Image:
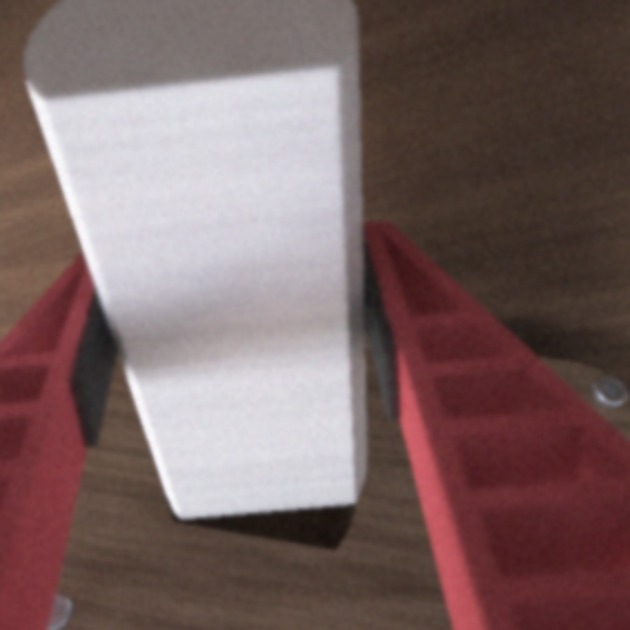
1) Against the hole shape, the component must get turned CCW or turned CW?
CW
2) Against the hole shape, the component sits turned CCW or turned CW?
CCW
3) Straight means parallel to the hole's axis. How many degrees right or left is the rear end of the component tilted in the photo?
7° left.
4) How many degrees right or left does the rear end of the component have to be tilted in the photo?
7° right.
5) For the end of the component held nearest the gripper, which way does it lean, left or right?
left
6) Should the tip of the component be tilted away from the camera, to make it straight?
Yes
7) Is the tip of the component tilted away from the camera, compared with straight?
No
